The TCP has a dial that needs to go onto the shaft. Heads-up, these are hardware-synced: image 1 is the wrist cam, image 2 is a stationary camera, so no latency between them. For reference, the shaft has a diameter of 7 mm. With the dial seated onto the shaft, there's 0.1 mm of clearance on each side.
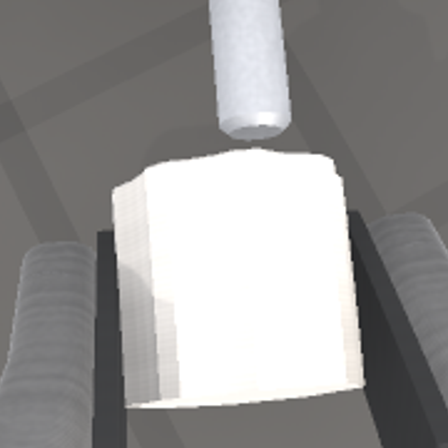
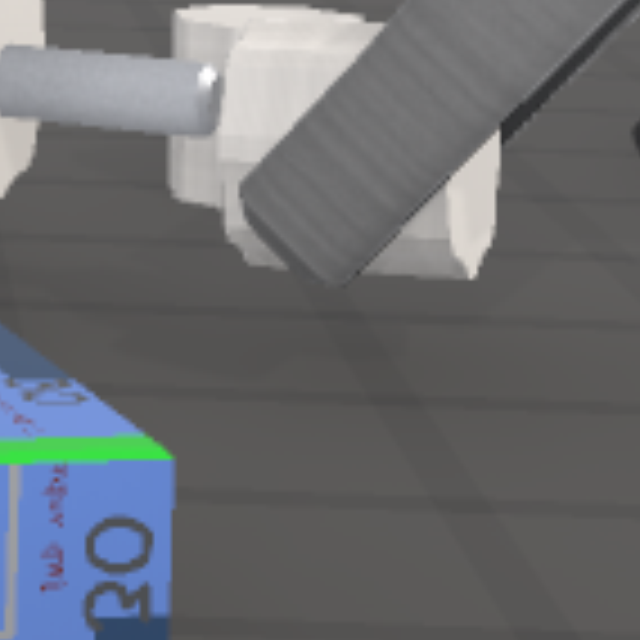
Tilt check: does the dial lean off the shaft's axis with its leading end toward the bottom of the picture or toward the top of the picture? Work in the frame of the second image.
down
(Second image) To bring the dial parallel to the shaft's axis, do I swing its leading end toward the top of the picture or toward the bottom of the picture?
up
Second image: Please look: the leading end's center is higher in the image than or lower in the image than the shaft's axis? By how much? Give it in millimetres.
lower, 3.3 mm
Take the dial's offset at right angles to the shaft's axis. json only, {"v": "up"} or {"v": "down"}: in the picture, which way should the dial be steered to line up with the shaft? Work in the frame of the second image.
{"v": "up"}
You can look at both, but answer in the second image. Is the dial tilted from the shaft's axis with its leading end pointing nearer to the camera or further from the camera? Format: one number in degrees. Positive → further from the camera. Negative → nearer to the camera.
-1.0
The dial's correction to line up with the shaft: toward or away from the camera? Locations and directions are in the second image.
Away
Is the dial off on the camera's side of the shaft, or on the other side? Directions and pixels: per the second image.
the camera's side
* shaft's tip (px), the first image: [255, 132]
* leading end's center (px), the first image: [227, 184]
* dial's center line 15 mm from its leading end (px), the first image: [241, 338]
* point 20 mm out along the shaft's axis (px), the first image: [270, 343]
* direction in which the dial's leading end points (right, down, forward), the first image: [-0.04, -0.94, 0.34]
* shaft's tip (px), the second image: [217, 101]
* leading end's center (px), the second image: [250, 140]
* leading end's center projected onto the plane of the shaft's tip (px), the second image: [206, 136]
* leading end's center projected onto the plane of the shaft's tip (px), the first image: [224, 142]
